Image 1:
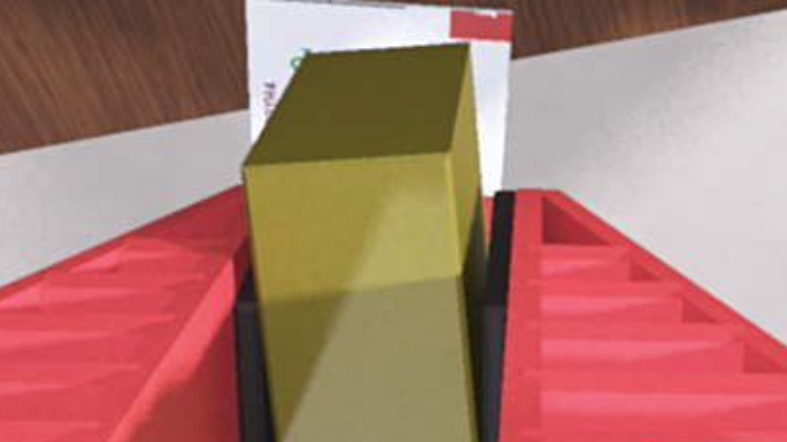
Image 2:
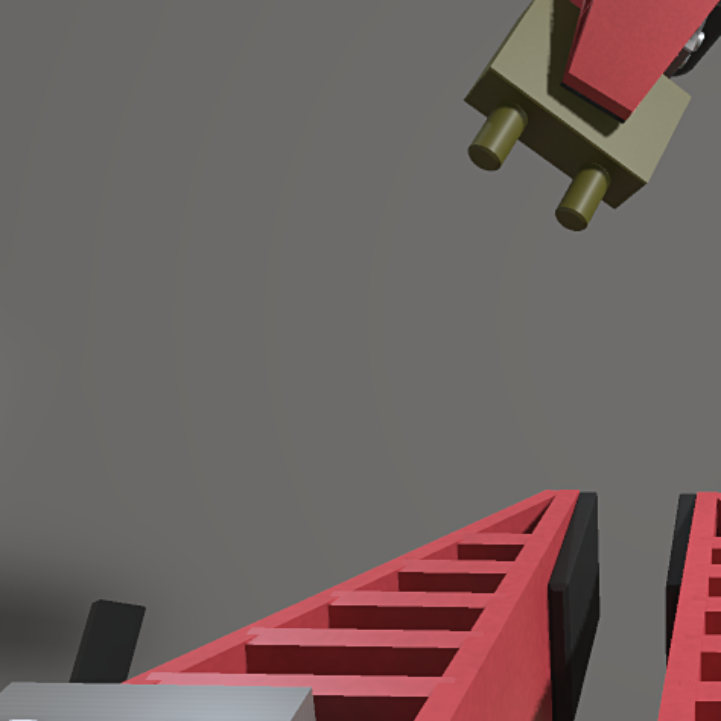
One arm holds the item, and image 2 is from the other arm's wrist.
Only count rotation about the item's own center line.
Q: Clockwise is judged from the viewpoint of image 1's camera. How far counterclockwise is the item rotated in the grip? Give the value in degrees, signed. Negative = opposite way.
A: 5
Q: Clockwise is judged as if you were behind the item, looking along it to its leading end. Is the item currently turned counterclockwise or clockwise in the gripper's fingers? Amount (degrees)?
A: Counterclockwise, 5°
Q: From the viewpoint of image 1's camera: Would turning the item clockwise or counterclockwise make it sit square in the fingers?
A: Clockwise
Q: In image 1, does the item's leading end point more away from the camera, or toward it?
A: Away
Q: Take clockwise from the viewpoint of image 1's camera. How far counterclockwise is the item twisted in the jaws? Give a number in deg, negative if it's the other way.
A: 5
